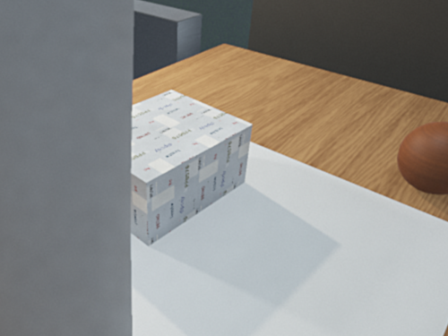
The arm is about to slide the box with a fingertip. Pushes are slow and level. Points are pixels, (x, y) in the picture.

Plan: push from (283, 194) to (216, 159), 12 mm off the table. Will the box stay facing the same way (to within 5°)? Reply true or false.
false
